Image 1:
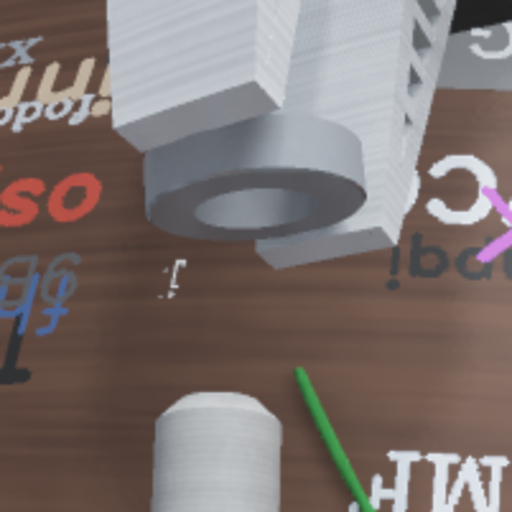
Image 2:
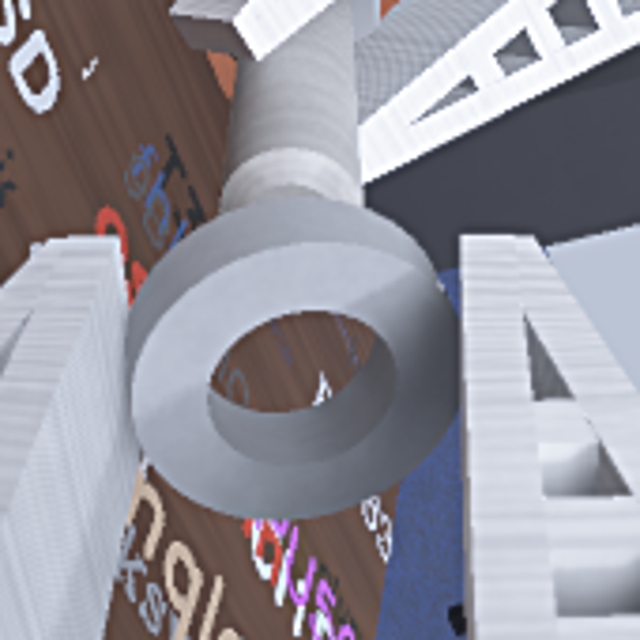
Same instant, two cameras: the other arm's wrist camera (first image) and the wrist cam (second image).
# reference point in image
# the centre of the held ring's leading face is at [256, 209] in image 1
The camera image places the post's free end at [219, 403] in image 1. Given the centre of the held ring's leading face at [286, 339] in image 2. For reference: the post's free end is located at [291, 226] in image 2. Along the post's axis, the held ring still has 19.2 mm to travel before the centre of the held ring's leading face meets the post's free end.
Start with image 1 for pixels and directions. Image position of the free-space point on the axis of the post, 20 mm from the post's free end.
[229, 210]

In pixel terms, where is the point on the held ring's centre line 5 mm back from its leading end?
[253, 161]

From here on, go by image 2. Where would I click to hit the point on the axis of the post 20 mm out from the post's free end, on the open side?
[287, 387]

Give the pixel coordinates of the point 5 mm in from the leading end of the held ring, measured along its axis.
[301, 386]

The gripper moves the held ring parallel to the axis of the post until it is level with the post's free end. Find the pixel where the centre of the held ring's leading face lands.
[289, 189]

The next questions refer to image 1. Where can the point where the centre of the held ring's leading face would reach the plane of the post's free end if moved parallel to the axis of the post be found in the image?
[248, 398]

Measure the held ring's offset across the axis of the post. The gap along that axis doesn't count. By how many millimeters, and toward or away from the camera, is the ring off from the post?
2 mm toward the camera.

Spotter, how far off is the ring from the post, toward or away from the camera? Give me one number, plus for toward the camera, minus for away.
+2 mm

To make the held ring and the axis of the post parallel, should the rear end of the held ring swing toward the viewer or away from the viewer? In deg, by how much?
10° away

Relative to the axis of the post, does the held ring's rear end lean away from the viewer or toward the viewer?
Toward
